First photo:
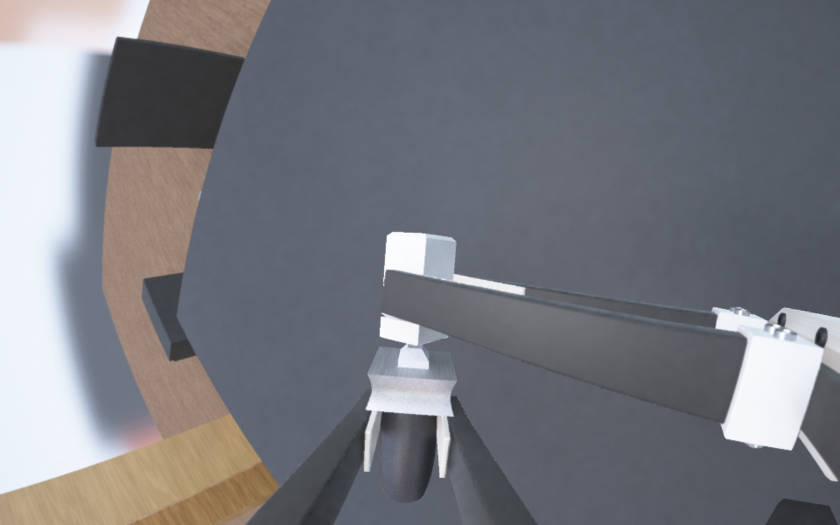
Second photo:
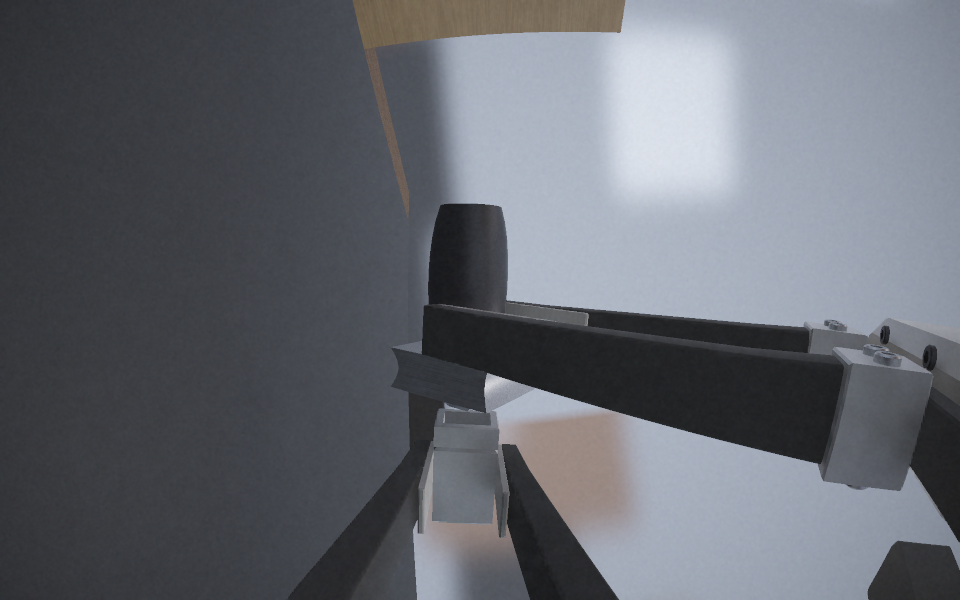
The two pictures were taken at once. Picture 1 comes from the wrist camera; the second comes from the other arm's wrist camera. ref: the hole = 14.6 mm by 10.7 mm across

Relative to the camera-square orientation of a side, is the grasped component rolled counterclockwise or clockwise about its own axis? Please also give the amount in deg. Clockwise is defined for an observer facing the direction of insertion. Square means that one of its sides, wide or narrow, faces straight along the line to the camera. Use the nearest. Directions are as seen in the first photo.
0 degrees
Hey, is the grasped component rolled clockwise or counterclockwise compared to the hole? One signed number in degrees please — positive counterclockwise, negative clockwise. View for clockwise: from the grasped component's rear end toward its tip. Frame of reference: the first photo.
-34
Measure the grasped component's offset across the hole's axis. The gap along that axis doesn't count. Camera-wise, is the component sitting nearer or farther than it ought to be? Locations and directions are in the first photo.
farther
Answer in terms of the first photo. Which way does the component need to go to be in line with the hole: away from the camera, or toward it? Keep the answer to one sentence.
It needs to go toward the camera.
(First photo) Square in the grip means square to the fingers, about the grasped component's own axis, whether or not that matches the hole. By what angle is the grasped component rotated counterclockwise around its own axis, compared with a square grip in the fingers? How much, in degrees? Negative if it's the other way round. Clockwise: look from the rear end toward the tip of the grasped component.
0
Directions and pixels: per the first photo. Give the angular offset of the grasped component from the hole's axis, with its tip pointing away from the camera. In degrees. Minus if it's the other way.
-1
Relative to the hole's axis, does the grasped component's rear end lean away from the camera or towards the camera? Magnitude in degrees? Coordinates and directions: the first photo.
1 degree away
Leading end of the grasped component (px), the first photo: [414, 345]
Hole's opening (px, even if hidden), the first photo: [414, 337]
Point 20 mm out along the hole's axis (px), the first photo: [410, 391]
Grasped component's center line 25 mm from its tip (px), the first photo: [409, 410]
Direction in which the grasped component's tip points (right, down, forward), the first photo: [0.08, -1.00, -0.04]
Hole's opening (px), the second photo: [467, 418]
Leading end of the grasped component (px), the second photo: [462, 406]
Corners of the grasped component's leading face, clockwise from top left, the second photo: [449, 406], [458, 402], [476, 407], [467, 411]
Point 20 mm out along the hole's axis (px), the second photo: [470, 356]
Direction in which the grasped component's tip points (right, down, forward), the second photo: [-0.04, 0.99, 0.10]
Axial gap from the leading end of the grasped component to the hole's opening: 3.4 mm
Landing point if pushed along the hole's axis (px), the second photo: [462, 416]
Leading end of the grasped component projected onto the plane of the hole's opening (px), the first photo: [415, 336]
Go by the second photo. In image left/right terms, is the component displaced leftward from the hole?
Yes
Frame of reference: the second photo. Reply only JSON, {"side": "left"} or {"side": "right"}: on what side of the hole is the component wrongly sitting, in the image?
{"side": "left"}
